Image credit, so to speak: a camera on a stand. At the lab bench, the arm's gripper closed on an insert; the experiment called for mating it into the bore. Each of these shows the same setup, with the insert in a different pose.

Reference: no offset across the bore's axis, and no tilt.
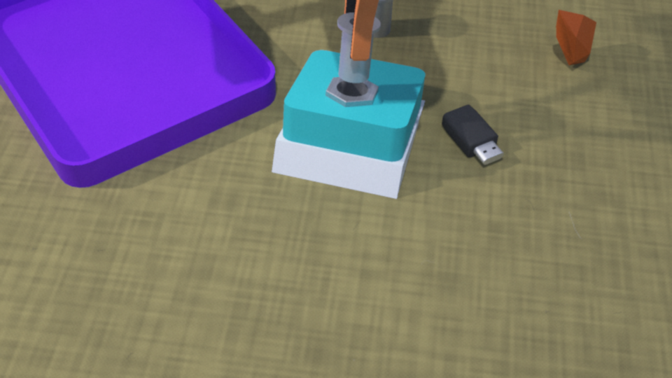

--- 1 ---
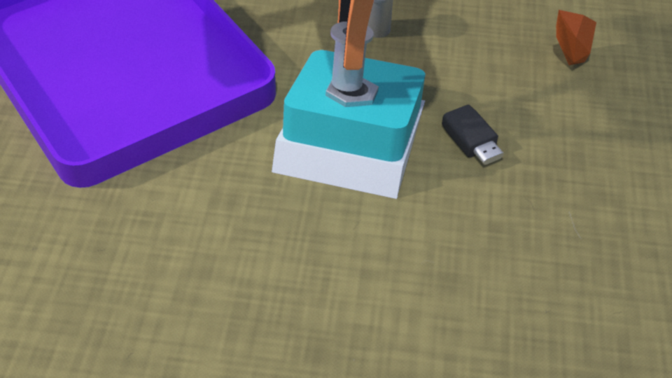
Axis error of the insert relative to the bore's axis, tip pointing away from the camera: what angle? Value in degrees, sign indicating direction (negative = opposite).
1

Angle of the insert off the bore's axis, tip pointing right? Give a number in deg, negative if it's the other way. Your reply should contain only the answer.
0

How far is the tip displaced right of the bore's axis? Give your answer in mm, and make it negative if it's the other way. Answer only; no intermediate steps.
-3.3

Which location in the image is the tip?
[347, 83]

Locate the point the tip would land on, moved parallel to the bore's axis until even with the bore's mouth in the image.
[346, 85]

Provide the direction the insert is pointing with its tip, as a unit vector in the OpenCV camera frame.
[-0.08, 0.78, 0.62]

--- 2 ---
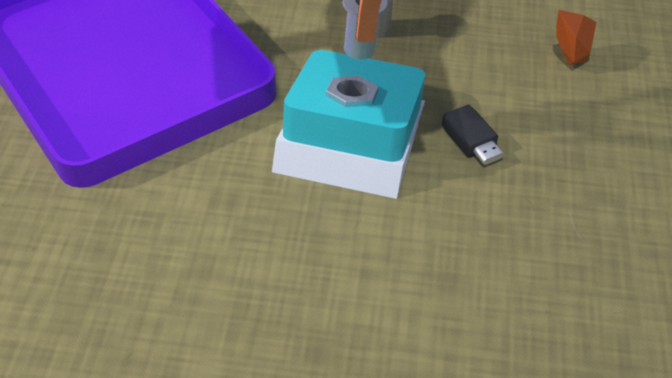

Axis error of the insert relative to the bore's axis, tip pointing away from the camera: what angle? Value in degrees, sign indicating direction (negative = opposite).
12

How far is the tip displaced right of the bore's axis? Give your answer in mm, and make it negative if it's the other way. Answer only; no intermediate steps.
1.7

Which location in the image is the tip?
[359, 49]

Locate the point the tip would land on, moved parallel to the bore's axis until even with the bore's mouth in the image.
[355, 87]

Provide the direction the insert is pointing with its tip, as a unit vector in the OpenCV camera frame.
[-0.07, 0.66, 0.75]

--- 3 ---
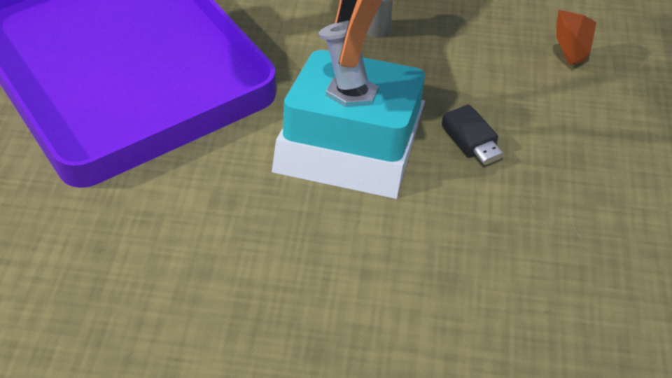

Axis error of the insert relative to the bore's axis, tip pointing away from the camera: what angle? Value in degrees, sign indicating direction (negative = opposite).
-9

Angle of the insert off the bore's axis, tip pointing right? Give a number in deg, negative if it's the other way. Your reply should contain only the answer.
18

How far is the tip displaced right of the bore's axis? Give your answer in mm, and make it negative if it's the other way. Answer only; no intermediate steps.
0.0

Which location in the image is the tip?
[352, 83]

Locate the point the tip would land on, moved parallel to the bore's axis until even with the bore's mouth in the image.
[352, 88]

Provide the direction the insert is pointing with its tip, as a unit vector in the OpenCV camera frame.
[0.23, 0.87, 0.43]
